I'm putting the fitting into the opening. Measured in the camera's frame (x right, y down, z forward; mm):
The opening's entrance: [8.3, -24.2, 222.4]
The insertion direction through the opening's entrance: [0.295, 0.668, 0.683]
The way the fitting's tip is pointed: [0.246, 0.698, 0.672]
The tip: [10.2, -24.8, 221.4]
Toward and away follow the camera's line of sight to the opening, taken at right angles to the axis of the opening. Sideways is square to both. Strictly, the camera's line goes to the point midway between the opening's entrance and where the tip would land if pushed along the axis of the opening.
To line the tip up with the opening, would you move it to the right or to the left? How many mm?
left, 2.1 mm

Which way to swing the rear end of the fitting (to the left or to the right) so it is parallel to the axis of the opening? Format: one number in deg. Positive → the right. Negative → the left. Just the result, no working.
-3

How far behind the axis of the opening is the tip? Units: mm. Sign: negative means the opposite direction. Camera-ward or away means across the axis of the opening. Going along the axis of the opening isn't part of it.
-0.7

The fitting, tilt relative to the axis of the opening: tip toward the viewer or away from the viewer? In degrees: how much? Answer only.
toward, 1°
